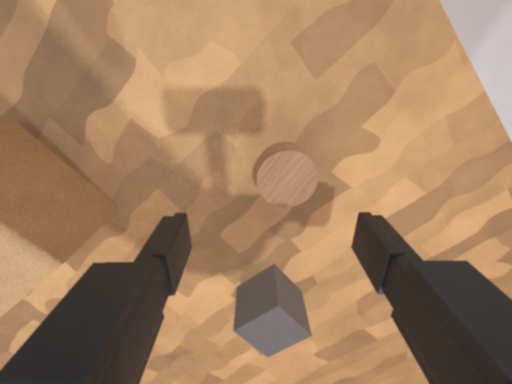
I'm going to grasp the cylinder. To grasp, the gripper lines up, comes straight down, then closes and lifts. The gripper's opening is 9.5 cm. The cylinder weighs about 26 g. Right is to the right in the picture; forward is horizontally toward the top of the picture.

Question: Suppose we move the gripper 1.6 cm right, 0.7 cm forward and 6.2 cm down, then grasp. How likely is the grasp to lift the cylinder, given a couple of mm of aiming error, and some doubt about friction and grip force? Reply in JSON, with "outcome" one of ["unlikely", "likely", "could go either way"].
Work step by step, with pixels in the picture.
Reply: Open fingertips: (228, 179) and (347, 178)
Their height above the table: 1.7 cm
Way in: clear.
The fingers overlap it by 1.0 cm from their tips.
Width at the pads: 4.5 cm
Once gripped, the pads press on it head-on.
Weight: about 26 g
Center of mass: (285, 174), 0.3 cm horizontally from the middle of where it's gripped
The pads can hold that.
Answer: {"outcome": "likely"}

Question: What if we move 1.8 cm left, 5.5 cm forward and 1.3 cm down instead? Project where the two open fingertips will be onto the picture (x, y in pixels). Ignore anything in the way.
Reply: (149, 130) and (329, 130)

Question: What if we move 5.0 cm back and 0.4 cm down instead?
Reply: (200, 289) and (339, 288)
